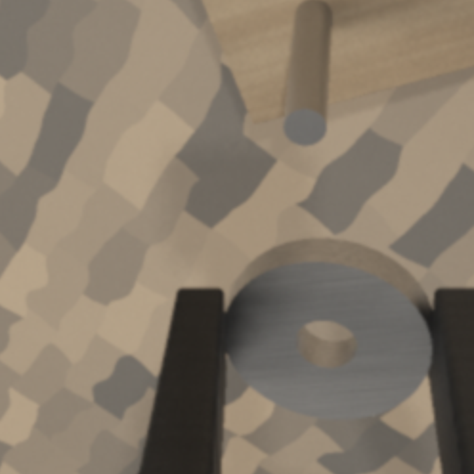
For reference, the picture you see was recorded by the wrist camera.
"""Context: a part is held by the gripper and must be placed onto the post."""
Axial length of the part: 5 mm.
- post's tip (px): (305, 127)
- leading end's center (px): (331, 318)
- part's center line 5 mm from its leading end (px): (326, 344)
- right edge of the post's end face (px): (326, 128)
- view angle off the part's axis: 42°
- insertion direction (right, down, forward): [0.06, -0.58, 0.81]
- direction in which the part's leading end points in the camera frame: [0.16, -0.58, 0.80]
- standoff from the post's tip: 42.8 mm
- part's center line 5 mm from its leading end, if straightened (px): (330, 344)
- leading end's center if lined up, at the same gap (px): (291, 305)
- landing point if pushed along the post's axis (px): (338, 139)
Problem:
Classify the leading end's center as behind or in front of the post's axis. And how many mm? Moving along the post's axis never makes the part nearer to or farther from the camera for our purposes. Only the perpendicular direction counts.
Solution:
1.8 mm behind
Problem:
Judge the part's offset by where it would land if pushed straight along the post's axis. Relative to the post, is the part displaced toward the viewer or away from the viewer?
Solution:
Away from the viewer
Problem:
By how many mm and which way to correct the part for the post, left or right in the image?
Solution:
5.3 mm left
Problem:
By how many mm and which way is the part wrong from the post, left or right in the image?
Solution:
5.3 mm right
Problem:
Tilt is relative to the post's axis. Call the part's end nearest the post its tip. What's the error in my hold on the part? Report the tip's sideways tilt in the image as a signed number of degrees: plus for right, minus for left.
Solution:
6°
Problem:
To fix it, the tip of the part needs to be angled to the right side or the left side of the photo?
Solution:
It needs to be angled to the left side.
